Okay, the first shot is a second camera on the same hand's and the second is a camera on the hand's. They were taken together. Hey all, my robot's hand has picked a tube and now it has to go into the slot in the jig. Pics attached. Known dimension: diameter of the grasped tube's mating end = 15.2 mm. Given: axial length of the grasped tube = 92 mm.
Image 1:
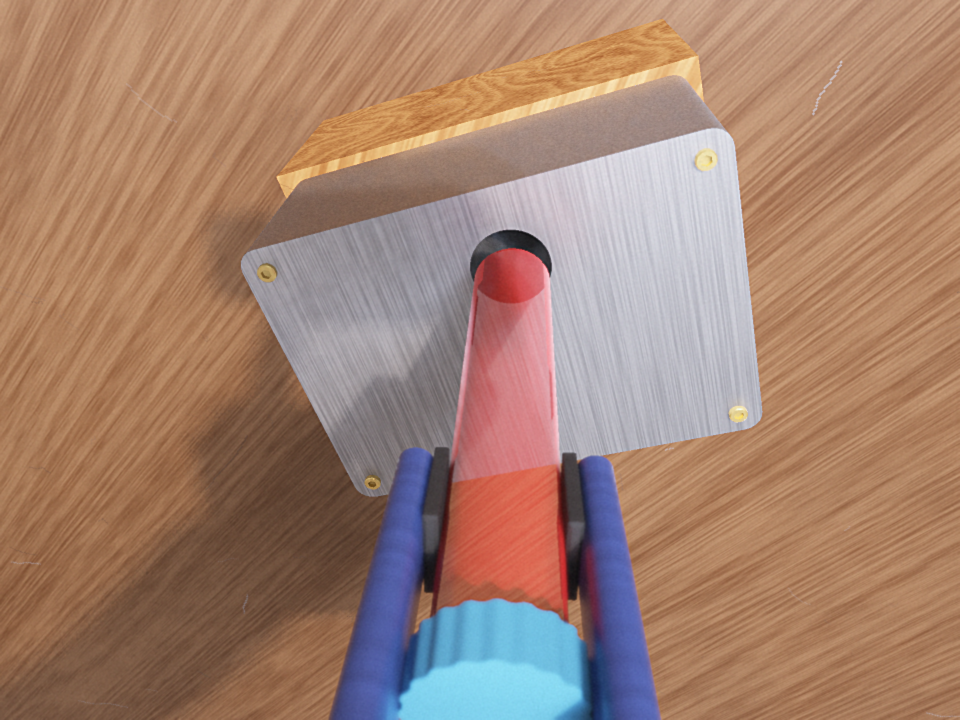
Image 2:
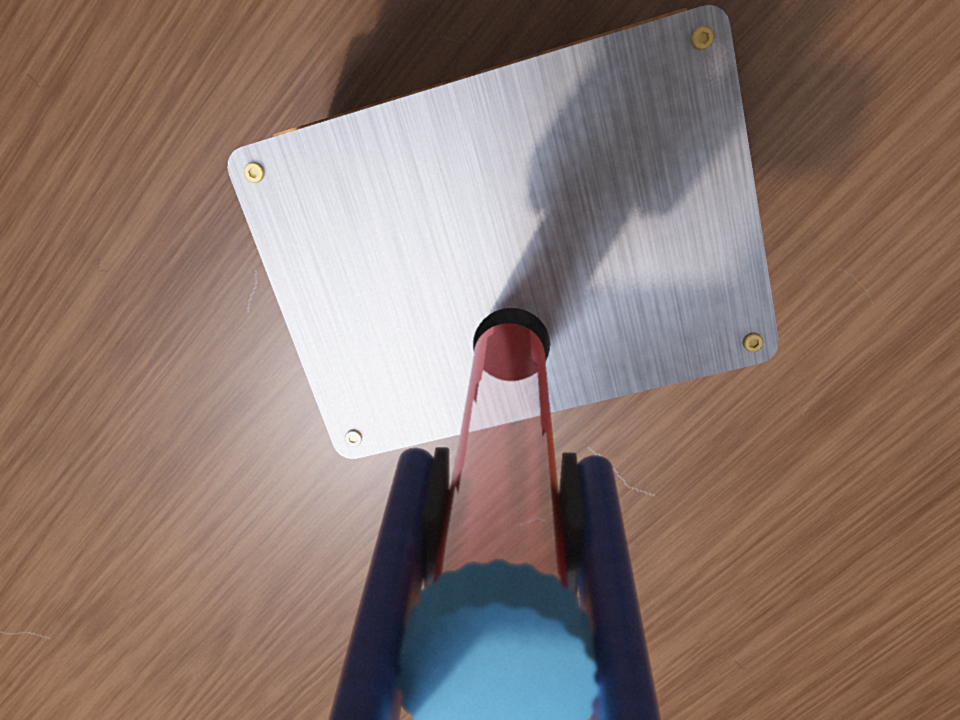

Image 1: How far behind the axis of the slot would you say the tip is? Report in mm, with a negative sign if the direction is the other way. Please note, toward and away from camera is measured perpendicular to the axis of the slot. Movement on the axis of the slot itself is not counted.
-0.2
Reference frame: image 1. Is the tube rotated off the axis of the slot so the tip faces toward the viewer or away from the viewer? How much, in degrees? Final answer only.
0°
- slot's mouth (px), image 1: (510,267)
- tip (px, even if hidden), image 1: (512,280)
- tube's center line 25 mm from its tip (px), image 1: (509,347)
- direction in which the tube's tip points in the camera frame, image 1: [0.05, -0.55, 0.83]
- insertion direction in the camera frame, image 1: [0.05, -0.56, 0.83]
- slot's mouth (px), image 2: (511,345)
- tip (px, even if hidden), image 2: (509,355)
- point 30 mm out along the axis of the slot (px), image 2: (509,398)
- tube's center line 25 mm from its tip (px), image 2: (507,402)
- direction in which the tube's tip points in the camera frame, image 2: [0.05, -0.34, 0.94]
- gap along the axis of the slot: 6.4 mm
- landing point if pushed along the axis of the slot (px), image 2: (509,346)
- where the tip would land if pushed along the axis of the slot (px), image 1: (512,266)
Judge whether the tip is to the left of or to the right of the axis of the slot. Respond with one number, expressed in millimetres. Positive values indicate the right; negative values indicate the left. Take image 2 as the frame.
-0.4
